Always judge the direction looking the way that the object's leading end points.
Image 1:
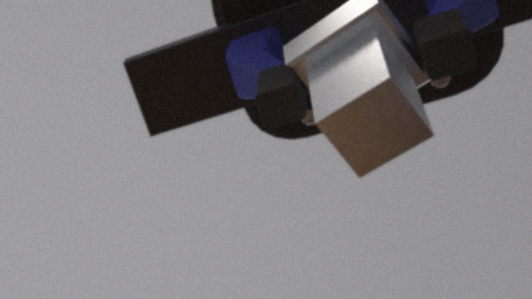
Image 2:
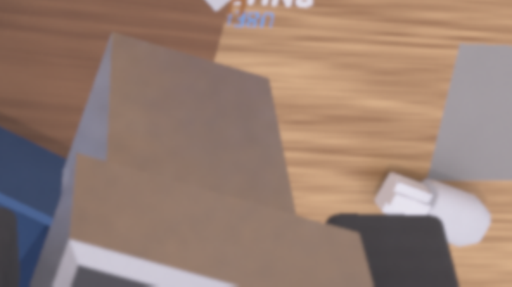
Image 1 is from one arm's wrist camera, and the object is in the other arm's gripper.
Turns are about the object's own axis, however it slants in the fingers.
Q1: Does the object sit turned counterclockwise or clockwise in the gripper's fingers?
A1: Clockwise
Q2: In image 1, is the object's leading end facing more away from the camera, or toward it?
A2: Toward
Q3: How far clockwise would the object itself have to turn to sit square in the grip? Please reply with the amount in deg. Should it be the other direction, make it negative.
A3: -18
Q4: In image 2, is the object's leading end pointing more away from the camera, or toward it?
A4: Away
